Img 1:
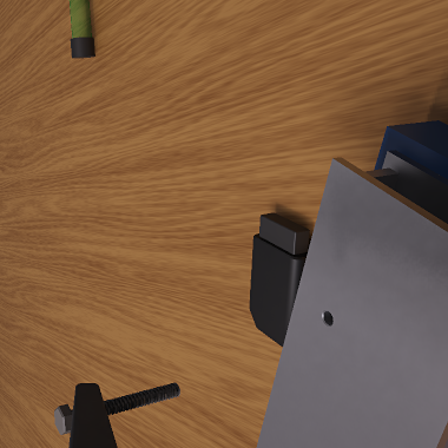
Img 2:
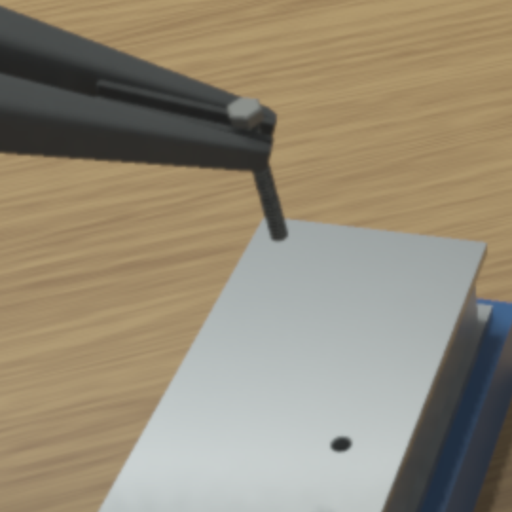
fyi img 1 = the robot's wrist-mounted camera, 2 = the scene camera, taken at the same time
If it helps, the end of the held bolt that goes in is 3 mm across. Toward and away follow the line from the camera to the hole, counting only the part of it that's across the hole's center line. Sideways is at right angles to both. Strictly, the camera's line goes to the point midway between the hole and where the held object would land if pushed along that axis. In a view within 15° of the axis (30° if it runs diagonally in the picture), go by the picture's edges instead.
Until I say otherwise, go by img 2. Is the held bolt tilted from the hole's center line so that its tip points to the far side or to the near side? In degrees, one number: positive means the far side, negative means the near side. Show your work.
If it were straight, the held bolt would be seen about 51° from end-on
It's seen about 48° from end-on
Its tail end leans 51 - 48 = 3° to the near side, so its tip points to the far side
Final answer: 3
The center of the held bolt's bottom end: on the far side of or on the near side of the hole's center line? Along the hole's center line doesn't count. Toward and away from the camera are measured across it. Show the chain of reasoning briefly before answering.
Img 2: tip at (279,236), hole at (341,444)
Img 1: tip at (176,389), hole at (327,318)
Let g be the gap along the axis, d the offset away from img 2's camera, and s the offset to the right in img 2
s ≈ -3.7 mm
In img 2 it looks 33.8 mm out along the axis: 0.69 g + 0.72 d + 0.01 s = 33.8
In img 1 it looks 6.0 mm across the axis (down is positive): 0.93 d - 0.37 s = 6.0
Solving: g = 43.8 mm, d = 5.0 mm
Final answer: Far side
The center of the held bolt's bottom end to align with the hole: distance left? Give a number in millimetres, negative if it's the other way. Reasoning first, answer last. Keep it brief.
Tip at (279,236), hole at (341,444)
Gap along the axis ≈ 43.8 mm
Pushed straight in, it lands at (316,428)
Its miss has a component of 21.8 px left
Scale that way ≈ 5.9 px/mm
Offset = 21.8 / 5.9 = 3.7 mm
Final answer: -3.7
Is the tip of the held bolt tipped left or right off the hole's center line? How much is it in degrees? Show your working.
Tip at (279,236)
20 mm back along its center line: (252,139)
If it were straight, that would be at (260,134)
The difference has a component of 8.3 px left
At about 6.87 px/mm, that's 8.3 / 6.87 = 1.2 mm
Its tail end leans asin(1.2 / 20) = 3° that way, so its tip points right
Final answer: 3° right
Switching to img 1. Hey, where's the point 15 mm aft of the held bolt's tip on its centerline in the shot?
(112,406)
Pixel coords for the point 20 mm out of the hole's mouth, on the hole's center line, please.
(258,336)
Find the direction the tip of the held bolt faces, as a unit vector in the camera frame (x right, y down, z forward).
[0.88, -0.07, 0.47]
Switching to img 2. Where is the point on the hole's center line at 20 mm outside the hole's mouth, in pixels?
(326,361)
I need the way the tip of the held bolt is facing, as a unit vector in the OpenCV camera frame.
[0.05, 0.73, 0.69]
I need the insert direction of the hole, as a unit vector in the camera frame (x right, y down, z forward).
[0.00, 0.77, 0.64]
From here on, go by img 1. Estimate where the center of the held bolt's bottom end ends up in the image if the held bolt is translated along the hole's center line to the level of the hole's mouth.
(340,342)
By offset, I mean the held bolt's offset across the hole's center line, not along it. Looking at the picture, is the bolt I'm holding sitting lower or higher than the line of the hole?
lower
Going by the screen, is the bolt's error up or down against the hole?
The error is down on the screen.
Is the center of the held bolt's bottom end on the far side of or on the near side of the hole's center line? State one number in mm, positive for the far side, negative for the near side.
-1.5
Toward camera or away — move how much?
1.5 mm away from the camera.
